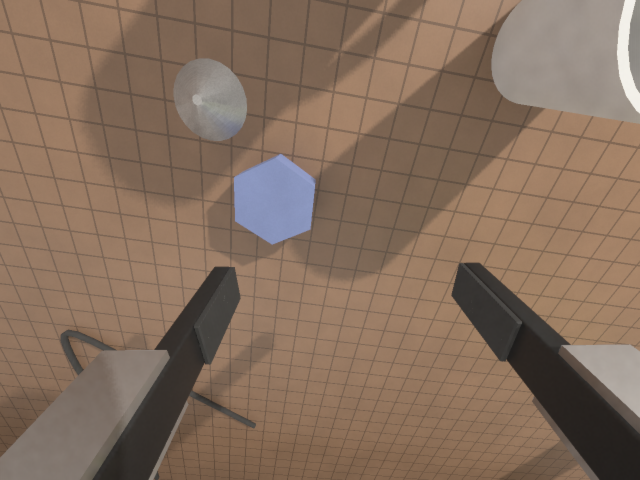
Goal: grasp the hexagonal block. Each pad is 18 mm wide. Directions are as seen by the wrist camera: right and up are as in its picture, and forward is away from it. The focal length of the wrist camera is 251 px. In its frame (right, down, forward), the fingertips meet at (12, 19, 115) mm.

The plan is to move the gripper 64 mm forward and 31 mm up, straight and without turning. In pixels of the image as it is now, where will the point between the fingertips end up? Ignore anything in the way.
(336, 223)

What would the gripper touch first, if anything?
The hexagonal block

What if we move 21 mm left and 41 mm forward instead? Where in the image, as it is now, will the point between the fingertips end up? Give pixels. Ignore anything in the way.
(304, 270)

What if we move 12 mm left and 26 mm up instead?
(318, 225)

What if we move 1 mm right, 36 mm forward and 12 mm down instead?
(340, 291)

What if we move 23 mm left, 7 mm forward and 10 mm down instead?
(296, 299)

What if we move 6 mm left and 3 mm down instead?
(333, 287)

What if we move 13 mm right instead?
(374, 281)

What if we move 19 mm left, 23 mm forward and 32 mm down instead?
(306, 331)

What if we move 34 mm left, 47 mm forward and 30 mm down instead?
(285, 315)
